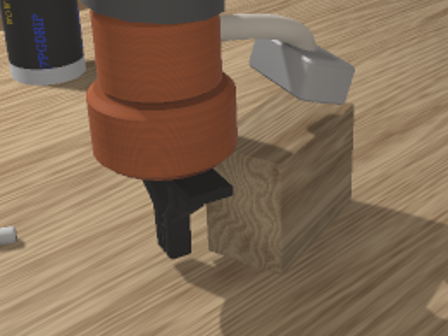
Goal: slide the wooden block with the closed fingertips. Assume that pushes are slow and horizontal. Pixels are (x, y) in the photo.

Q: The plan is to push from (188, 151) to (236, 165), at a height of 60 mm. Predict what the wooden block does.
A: It slides, and turns counterclockwise by about 25° (seen from above).
